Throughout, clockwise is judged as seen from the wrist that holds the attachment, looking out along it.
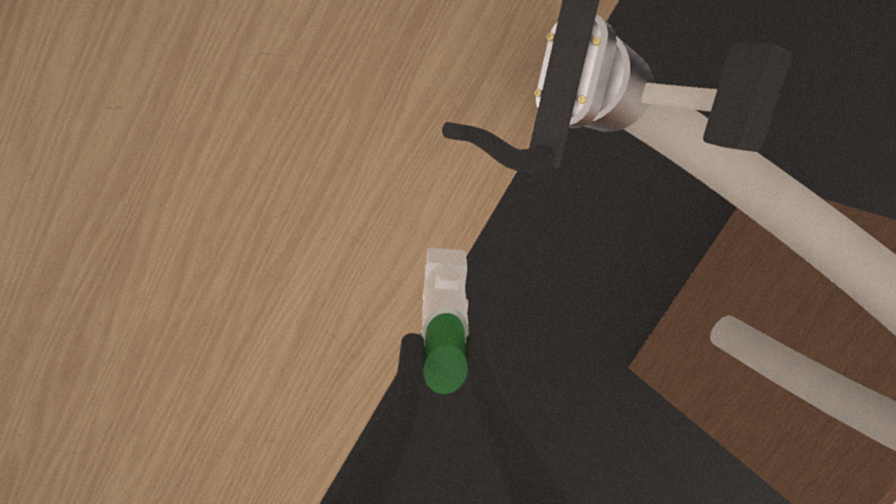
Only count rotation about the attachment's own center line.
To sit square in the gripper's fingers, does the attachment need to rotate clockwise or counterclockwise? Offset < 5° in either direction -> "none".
counterclockwise
